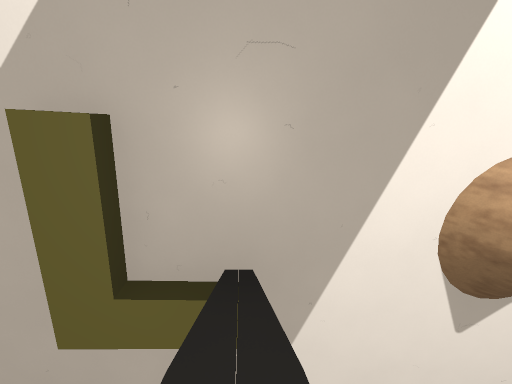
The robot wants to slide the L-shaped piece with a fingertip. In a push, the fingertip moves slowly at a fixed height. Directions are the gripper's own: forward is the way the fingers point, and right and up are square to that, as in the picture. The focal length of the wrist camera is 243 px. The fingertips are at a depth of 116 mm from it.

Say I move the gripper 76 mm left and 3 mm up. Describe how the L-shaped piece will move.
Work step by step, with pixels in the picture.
The push goes from [238, 276] to [72, 269].
In the picture, it goes mostly left.
The center of mass is at [121, 268].
The push's line passes through the center of mass.
Pushing left, through the center of mass, slides it with almost no turn.
Answer: It slides along with almost no turn.
